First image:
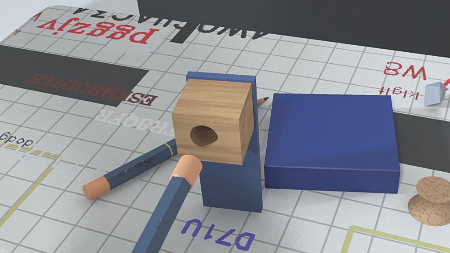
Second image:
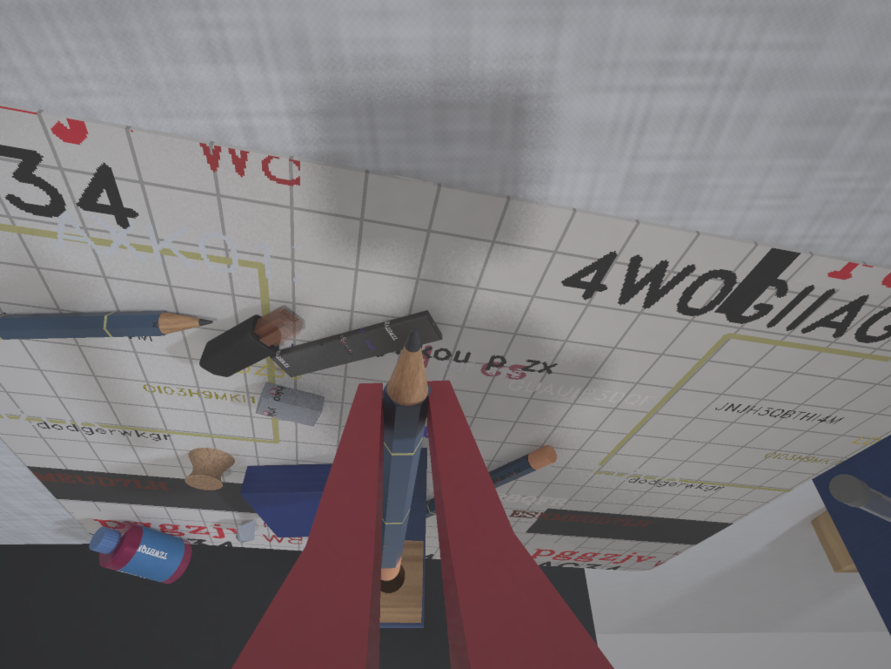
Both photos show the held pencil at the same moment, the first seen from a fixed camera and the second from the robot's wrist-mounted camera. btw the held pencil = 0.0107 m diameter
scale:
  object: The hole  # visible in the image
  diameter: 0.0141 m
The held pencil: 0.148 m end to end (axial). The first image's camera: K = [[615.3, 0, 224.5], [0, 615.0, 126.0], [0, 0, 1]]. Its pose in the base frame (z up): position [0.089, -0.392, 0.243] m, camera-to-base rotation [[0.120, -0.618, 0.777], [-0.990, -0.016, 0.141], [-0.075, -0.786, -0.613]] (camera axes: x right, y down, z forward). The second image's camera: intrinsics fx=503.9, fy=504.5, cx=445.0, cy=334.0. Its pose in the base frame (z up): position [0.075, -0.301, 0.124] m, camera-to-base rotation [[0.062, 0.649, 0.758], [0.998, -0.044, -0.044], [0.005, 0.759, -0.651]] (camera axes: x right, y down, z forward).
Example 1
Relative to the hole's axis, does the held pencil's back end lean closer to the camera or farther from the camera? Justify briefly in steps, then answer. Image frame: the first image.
Leading end at (191, 162)
30 mm back along its center line: (167, 209)
If it were straight, that would be at (172, 209)
The difference has a component of 1.7 px farther from the camera
At about 1.57 px/mm, that's 1.7 / 1.57 = 1.1 mm
Its back end leans asin(1.1 / 30) = 2° that way, so its leading end points closer to the camera
So: farther
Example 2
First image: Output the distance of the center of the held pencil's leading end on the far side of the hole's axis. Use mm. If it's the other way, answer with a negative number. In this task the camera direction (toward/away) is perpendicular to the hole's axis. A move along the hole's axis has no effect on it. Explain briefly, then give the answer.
The first image: leading end at (191, 162), hole at (204, 136)
The second image: leading end at (386, 567), hole at (389, 576)
Let g be the gap along the axis, d the offset away from the first image's camera, and s the offset to the right in the first image
s ≈ -0.7 mm
In the first image it looks 12.7 mm out along the axis: 0.68 g + 0.74 d = 12.7
In the second image it looks -0.6 mm across the axis (right is positive): 0.55 d - 0.83 s = -0.6
Solving: g = 21.0 mm, d = -2.1 mm
So: -2.1
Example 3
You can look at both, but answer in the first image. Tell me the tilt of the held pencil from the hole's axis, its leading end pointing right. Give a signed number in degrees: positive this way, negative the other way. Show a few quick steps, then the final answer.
Leading end at (191, 162)
30 mm back along its center line: (167, 209)
If it were straight, that would be at (172, 209)
The difference has a component of 4.5 px left
At about 2.4 px/mm, that's 4.5 / 2.4 = 1.9 mm
Its back end leans asin(1.9 / 30) = 4° that way, so its leading end points right
So: +4
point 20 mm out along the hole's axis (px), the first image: (192, 164)
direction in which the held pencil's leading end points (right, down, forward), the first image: [0.30, -0.61, 0.73]
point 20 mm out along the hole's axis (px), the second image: (387, 562)
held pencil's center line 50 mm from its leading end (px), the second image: (392, 522)
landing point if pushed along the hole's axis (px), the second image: (388, 581)
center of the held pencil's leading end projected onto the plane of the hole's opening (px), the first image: (203, 133)
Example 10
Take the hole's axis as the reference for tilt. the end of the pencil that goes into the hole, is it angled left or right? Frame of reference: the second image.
left
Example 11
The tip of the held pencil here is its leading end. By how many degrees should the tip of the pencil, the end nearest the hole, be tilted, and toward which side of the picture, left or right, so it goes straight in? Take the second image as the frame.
4° to the right
